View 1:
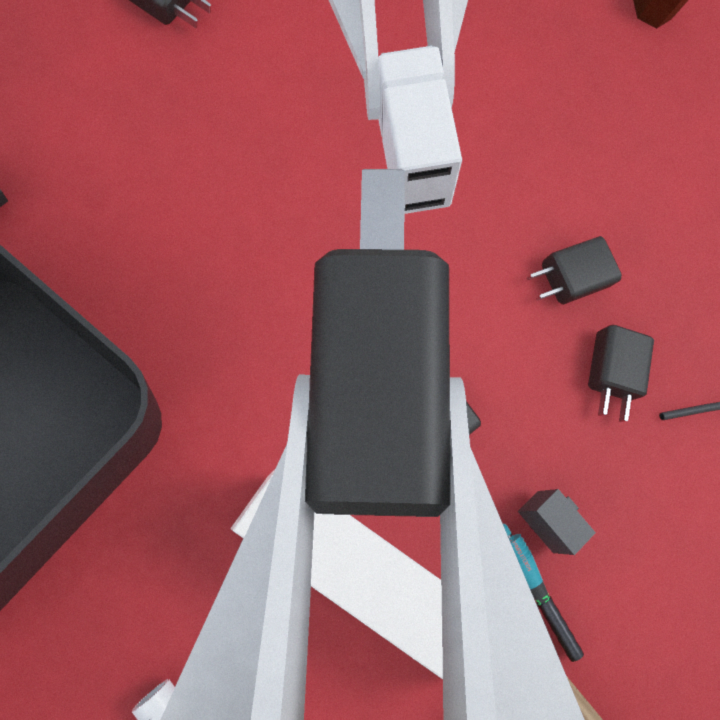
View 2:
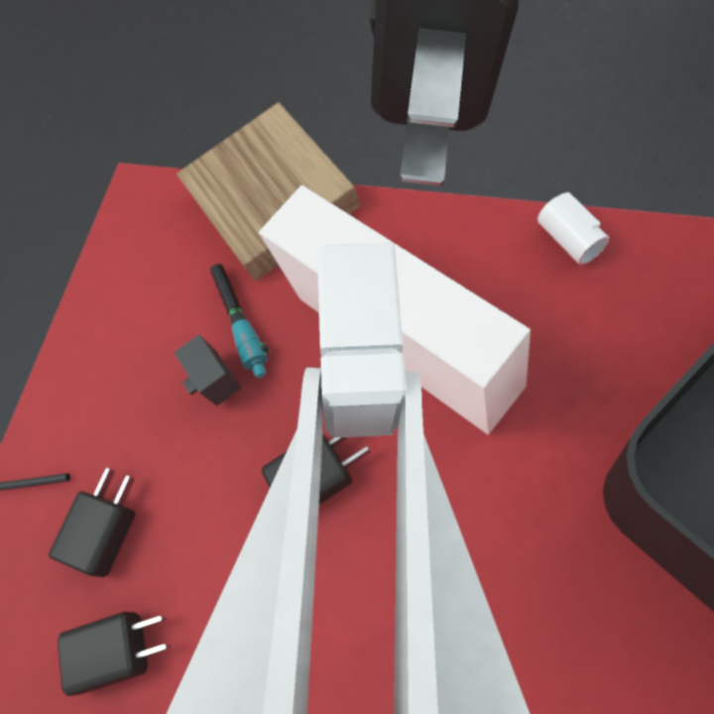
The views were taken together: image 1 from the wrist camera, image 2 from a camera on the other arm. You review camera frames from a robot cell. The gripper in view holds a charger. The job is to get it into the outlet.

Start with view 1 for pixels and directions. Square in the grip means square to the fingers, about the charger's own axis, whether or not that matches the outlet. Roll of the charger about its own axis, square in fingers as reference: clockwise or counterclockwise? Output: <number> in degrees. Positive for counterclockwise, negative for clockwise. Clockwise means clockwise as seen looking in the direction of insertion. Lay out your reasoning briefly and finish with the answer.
Across its tip, its midline runs from (363, 189) to (403, 190)
Square in the fingers, that would run from (363, 189) to (403, 190)
So it's rolled about 0°
So: 0
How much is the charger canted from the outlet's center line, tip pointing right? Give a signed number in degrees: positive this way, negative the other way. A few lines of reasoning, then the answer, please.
Tip at (383, 189)
50 mm back along its center line: (377, 515)
If it were straight, that would be at (440, 510)
The difference has a component of 62.6 px left
At about 7.03 px/mm, that's 62.6 / 7.03 = 8.9 mm
Its back end leans asin(8.9 / 50) = 10° that way, so its tip points right
So: 10
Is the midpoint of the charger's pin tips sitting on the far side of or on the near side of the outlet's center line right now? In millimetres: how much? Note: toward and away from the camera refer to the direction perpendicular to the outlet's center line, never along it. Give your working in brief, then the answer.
View 1: tip at (383, 189), outlet at (426, 190)
View 2: tip at (426, 154), outlet at (355, 274)
Let g be the gap along the axis, d the offset away from view 1's camera, and s the offset to the right in view 1
s ≈ -7.3 mm
In view 1 it looks -1.5 mm out along the axis: 0.91 g + 0.42 d + 0.01 s = -1.5
In view 2 it looks 15.6 mm out along the axis: 0.88 g - 0.47 d + 0.08 s = 15.6
Solving: g = 7.7 mm, d = -20.0 mm
So: 20.0 mm to the near side
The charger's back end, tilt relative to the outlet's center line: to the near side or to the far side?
Near side
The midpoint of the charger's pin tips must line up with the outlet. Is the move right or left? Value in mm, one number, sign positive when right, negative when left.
7.3
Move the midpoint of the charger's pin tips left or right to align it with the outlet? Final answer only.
Right
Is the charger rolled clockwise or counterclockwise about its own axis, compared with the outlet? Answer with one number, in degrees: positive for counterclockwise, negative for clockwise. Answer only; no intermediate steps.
0
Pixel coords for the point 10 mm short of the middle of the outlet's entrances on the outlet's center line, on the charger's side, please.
(436, 239)
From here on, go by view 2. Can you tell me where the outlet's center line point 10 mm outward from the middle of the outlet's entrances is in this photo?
(352, 219)
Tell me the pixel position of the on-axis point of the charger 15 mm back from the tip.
(436, 68)
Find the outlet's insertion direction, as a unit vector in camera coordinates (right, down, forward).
[0.05, 0.93, -0.36]
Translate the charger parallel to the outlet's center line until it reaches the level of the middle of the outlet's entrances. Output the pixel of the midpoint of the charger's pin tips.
(431, 202)
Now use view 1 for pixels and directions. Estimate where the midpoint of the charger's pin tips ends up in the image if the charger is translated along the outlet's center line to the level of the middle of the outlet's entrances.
(375, 145)
